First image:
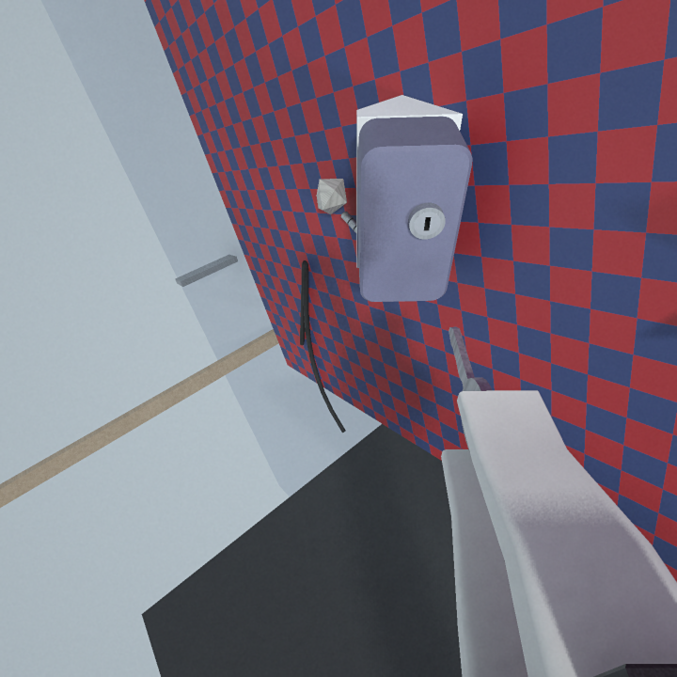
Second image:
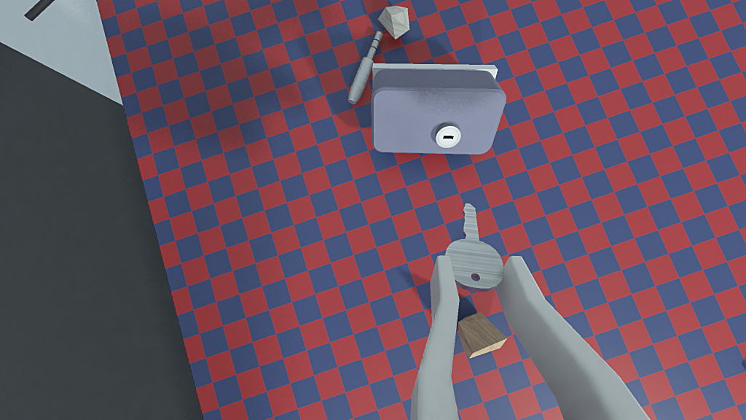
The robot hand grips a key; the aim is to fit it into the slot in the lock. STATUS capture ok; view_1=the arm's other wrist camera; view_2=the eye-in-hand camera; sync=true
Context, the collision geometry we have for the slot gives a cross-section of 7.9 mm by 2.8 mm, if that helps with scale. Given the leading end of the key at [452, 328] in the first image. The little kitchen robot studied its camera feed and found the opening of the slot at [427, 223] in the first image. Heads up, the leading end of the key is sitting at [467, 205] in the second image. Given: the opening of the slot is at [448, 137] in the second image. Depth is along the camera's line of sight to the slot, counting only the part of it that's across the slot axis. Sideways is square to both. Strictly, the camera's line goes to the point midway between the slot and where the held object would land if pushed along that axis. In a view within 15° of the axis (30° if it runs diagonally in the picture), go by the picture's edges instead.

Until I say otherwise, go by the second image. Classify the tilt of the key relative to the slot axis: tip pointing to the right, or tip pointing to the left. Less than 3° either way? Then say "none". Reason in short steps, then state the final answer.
Tip at [467, 205]
50 mm back along its center line: [475, 284]
If it were straight, that would be at [488, 281]
The difference has a component of 13.4 px to the left
At about 2.33 px/mm, that's 13.4 / 2.33 = 5.8 mm
Its rear end leans asin(5.8 / 50) = 7° that way, so its tip points to the right
Answer: Right
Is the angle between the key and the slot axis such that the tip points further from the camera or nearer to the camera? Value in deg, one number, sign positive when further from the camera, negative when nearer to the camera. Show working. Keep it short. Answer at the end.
Tip at [467, 205]
50 mm back along its center line: [475, 284]
If it were straight, that would be at [488, 281]
The difference has a component of 1.1 px further from the camera
At about 1.21 px/mm, that's 1.1 / 1.21 = 0.9 mm
Its rear end leans asin(0.9 / 50) = 1° that way, so its tip points nearer to the camera
Answer: -1
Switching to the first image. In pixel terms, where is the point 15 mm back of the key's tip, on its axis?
[461, 360]
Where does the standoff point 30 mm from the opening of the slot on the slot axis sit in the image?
[436, 258]
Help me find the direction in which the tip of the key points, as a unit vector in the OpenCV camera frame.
[-0.06, -0.79, 0.61]
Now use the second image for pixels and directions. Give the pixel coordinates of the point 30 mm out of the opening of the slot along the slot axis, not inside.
[454, 159]
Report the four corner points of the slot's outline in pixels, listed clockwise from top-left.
[443, 135], [453, 135], [453, 139], [442, 138]
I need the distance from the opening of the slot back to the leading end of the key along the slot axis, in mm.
76.5
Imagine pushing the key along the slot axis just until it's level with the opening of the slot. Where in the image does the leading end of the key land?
[448, 136]
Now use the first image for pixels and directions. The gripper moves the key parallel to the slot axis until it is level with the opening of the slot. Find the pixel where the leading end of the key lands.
[425, 224]
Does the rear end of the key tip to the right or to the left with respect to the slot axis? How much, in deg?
1° right
